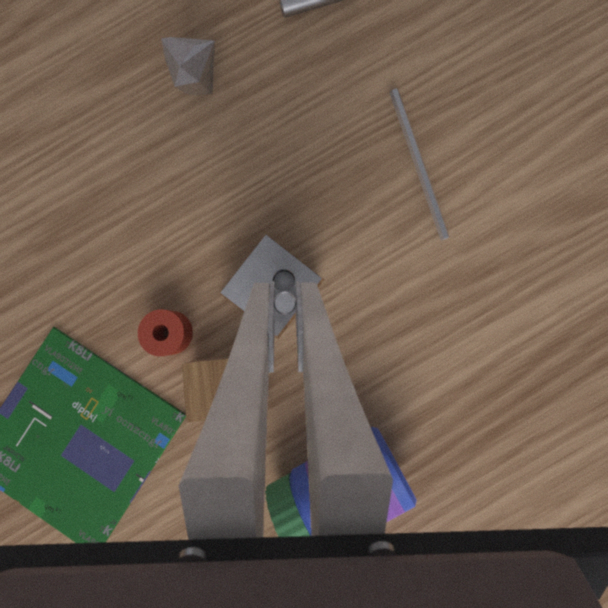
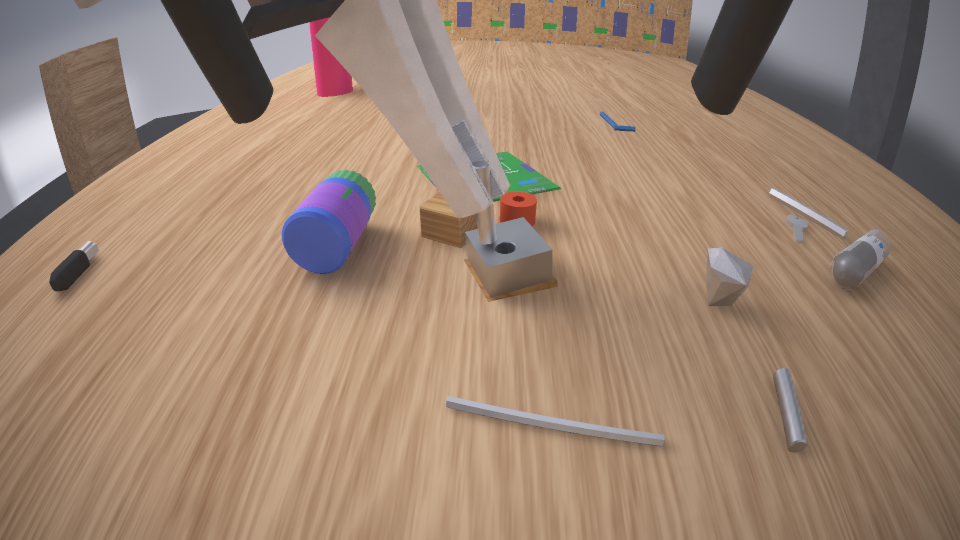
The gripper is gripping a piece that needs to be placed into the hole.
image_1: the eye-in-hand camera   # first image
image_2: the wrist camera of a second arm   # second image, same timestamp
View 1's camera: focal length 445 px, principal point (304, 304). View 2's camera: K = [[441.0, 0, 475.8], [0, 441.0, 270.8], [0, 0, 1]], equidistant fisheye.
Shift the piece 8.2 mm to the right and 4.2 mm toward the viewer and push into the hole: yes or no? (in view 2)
Yes. It's already straight, so go ahead.
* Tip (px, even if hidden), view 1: (286, 300)
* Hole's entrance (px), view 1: (284, 280)
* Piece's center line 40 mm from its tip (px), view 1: (284, 303)
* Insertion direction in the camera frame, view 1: [-0.04, -0.01, 1.00]
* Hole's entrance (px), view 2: (505, 247)
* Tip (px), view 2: (487, 240)
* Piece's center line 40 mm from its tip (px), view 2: (479, 165)
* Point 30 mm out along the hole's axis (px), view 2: (501, 192)
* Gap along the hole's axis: 2.0 mm
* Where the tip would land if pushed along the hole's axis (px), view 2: (488, 244)
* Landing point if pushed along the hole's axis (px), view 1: (286, 300)
